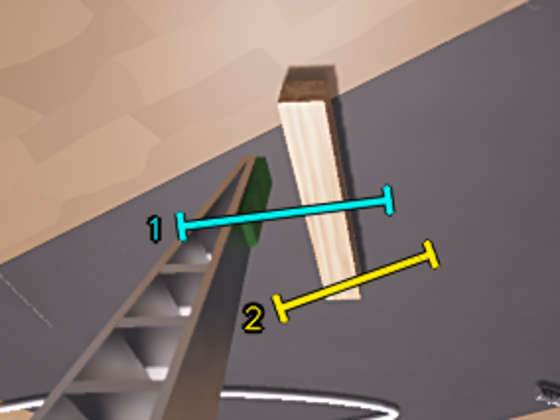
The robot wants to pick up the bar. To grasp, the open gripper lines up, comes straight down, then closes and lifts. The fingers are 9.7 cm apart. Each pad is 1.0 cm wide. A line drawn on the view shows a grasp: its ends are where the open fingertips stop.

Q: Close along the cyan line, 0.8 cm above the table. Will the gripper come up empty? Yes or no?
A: No
